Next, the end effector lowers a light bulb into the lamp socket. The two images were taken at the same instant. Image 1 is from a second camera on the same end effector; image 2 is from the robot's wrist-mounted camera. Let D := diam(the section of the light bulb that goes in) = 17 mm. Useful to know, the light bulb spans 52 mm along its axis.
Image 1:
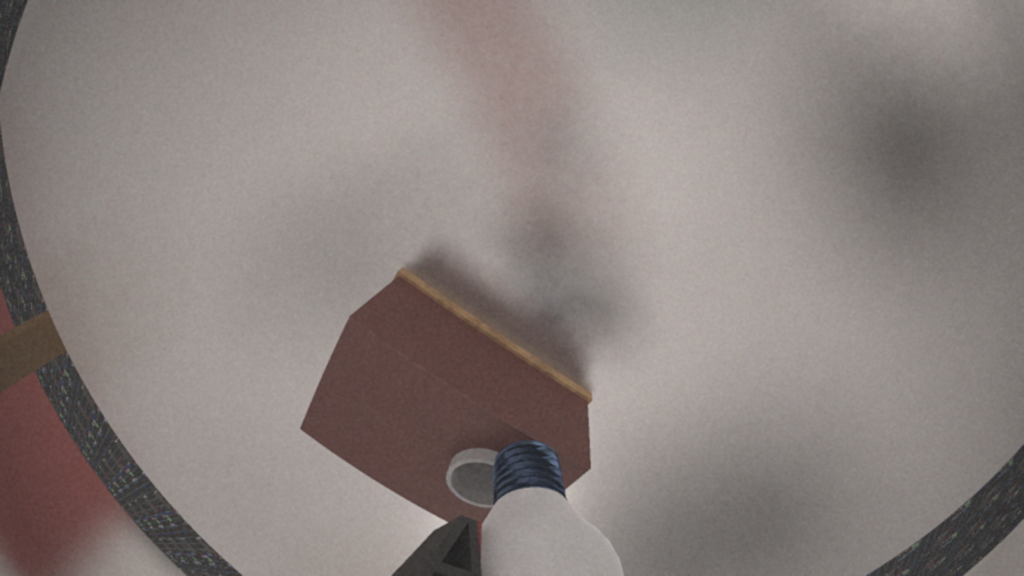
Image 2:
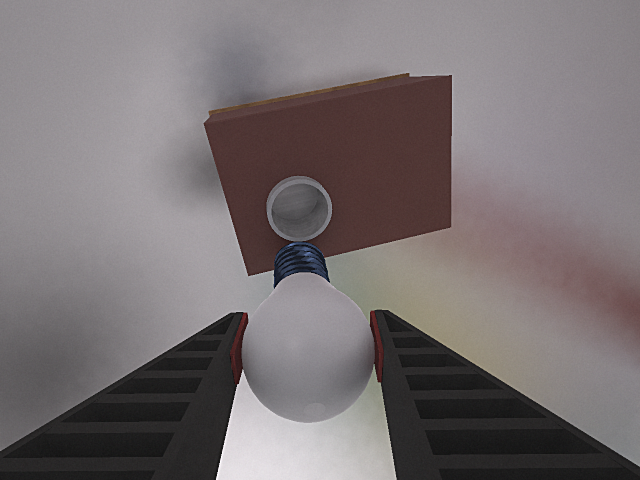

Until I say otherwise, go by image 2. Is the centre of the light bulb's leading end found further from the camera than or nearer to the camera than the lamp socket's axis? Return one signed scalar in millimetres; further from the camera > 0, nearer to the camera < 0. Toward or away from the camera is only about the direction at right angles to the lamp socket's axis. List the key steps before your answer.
Image 2: leading end at (299, 261), lamp socket at (300, 211)
Image 1: leading end at (526, 463), lamp socket at (482, 484)
Let g be the gap along the axis, d the offset away from image 2's camera, and s the offset to the right in image 2
s ≈ -5.9 mm
In image 2 it looks 14.9 mm out along the axis: 0.36 g + 0.93 d + 0.07 s = 14.9
In image 1 it looks -8.1 mm out along the axis: 0.76 g - 0.64 d - 0.16 s = -8.1
Solving: g = 1.5 mm, d = 15.9 mm
=> 15.9

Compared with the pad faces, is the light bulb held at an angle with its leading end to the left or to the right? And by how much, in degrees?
Left, 6 degrees

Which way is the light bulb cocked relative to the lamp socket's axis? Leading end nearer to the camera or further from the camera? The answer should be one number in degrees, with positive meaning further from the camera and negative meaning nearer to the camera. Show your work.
Leading end at (299, 261)
50 mm back along its center line: (313, 399)
If it were straight, that would be at (335, 374)
The difference has a component of 18.2 px further from the camera
At about 3.51 px/mm, that's 18.2 / 3.51 = 5.2 mm
Its back end leans asin(5.2 / 50) = 6° that way, so its leading end points nearer to the camera
=> -6

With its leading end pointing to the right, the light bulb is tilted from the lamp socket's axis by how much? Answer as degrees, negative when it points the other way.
7
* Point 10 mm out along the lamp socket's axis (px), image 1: (475, 511)
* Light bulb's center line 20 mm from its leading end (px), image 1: (531, 523)
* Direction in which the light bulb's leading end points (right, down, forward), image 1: [-0.04, -0.29, 0.96]
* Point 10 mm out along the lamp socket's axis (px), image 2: (305, 222)
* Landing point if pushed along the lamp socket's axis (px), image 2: (298, 259)
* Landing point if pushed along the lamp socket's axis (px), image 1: (527, 459)

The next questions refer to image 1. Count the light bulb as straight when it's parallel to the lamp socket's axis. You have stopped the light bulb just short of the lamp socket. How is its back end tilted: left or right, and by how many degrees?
Right, 9°

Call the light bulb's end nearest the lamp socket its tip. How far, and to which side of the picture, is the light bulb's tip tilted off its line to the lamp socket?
9° to the left
